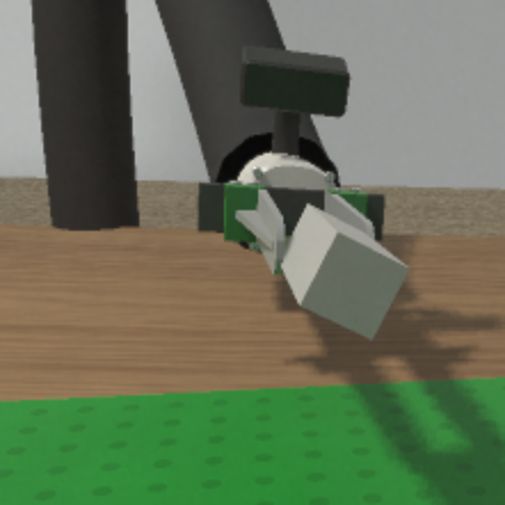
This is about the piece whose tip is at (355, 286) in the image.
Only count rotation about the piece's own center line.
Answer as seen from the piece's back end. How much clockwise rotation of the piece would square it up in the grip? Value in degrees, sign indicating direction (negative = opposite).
24
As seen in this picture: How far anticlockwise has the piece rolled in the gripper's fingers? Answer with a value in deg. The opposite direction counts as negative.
-24
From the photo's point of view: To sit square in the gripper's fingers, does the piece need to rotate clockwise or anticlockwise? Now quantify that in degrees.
Anticlockwise, 24°
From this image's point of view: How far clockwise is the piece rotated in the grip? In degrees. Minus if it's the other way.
24
